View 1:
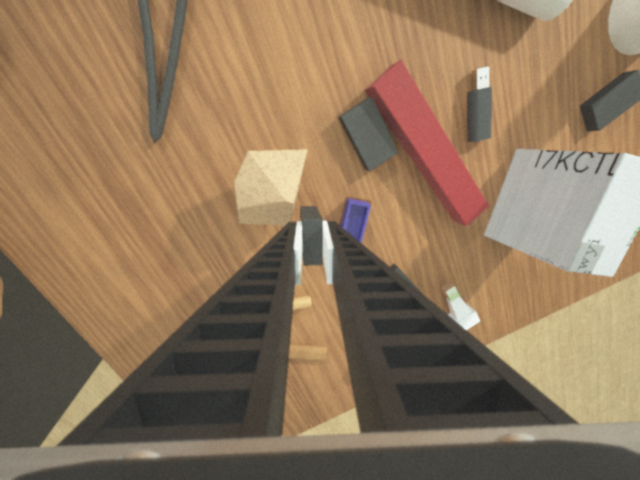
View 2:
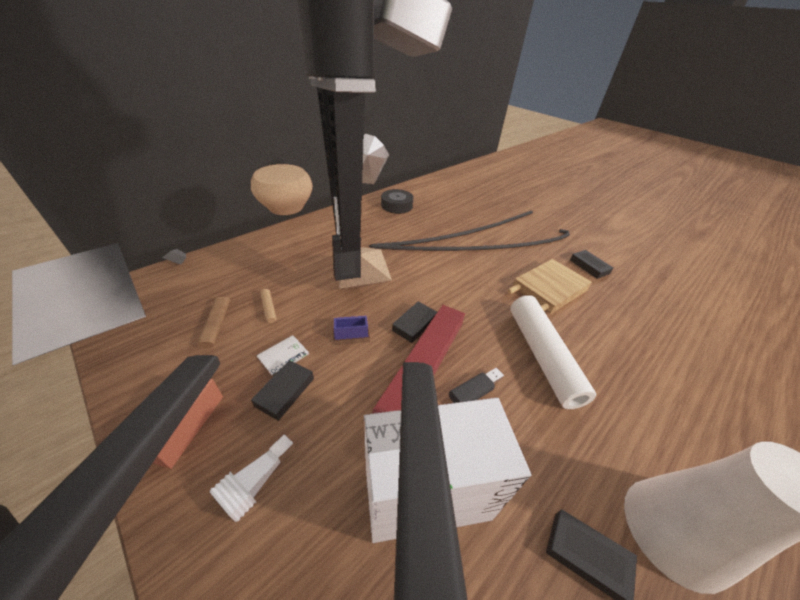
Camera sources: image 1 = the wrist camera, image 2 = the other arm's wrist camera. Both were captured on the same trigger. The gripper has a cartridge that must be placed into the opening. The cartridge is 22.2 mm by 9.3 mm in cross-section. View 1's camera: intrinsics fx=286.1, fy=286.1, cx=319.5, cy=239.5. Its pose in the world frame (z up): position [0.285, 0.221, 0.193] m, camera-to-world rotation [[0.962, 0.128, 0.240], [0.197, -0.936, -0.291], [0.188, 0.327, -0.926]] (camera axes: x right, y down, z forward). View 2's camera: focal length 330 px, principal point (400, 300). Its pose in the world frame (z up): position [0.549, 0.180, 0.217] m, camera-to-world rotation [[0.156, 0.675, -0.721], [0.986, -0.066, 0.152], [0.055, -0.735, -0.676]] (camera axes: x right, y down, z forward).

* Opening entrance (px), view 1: (355, 223)
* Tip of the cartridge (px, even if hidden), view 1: (308, 224)
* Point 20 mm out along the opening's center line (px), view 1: (360, 231)
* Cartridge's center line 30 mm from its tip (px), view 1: (311, 237)
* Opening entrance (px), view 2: (350, 322)
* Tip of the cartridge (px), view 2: (347, 276)
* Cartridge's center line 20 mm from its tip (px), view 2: (346, 256)
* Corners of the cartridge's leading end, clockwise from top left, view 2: (334, 275), (357, 272), (360, 277), (336, 280)
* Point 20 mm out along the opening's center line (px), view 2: (349, 302)
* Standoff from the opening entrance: 25.2 mm
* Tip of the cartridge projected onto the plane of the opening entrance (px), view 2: (348, 300)
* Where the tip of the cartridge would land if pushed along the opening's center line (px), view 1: (308, 214)
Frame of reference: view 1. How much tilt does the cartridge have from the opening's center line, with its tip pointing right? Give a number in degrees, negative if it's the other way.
-3
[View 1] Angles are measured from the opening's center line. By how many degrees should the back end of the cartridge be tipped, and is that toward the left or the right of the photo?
3°, toward the left.
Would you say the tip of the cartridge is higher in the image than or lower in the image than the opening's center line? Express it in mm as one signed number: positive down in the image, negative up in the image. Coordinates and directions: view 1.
-6.1
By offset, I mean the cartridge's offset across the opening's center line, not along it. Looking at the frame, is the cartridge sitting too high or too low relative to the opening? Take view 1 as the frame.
Too high
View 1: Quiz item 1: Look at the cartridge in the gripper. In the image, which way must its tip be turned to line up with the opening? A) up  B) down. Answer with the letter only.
A
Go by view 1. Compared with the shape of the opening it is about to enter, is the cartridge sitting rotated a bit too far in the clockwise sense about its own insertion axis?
No
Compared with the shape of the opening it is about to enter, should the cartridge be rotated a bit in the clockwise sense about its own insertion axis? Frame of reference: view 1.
Yes
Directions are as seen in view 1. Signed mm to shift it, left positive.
-32.3 mm
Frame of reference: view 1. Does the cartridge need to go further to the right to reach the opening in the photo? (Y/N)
Y
